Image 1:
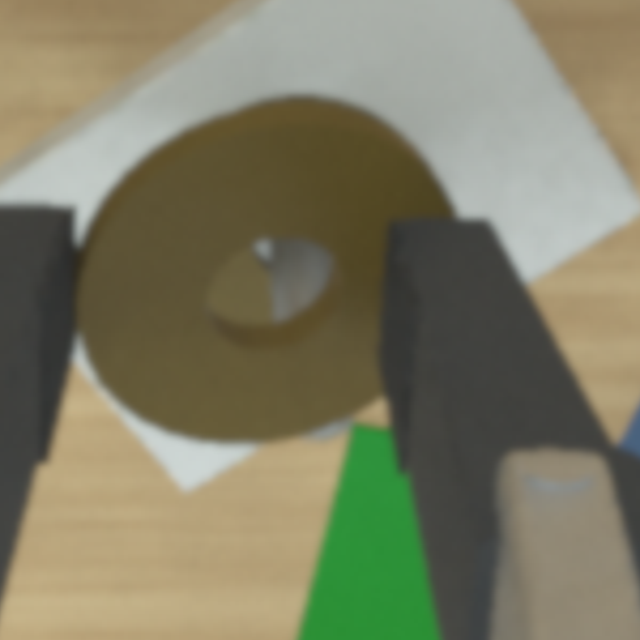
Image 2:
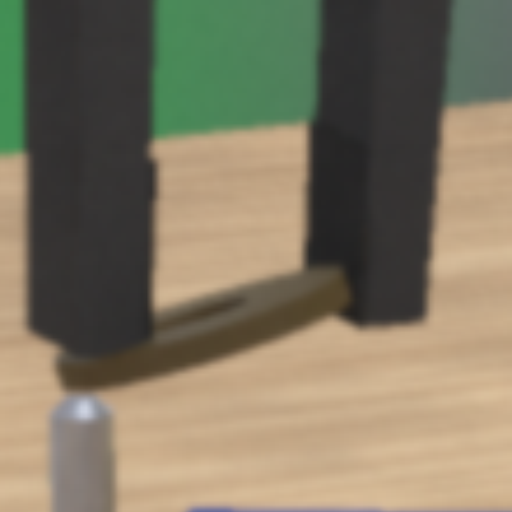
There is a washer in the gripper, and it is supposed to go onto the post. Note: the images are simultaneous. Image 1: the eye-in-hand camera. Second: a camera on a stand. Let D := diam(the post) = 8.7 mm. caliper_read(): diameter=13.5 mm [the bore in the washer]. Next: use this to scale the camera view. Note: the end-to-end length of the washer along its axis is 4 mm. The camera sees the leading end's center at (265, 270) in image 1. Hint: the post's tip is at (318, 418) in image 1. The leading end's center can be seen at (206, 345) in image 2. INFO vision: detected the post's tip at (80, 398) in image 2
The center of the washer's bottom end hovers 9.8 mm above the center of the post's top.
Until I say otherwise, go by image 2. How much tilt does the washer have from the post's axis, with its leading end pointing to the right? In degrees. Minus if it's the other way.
16
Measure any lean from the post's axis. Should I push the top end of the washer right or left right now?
Right
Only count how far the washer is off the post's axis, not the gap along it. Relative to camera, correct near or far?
Far
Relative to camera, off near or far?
Near
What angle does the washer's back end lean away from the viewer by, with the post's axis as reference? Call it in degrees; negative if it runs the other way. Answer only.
4
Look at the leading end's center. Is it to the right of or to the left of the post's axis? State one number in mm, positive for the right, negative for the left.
16.4
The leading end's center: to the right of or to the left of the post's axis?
Right
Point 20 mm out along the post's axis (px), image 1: (328, 521)
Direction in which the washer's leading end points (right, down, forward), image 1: [-0.23, -0.58, 0.78]
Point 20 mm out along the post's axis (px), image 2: (76, 247)
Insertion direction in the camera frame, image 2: [0.02, 0.98, 0.19]
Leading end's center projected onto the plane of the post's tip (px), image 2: (208, 420)
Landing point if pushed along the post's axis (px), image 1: (263, 230)
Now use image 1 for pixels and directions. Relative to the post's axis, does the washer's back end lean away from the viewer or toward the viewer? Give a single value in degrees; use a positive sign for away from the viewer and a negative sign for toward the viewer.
12
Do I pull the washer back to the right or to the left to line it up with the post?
right
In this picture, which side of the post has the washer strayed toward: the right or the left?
It has strayed toward the left.
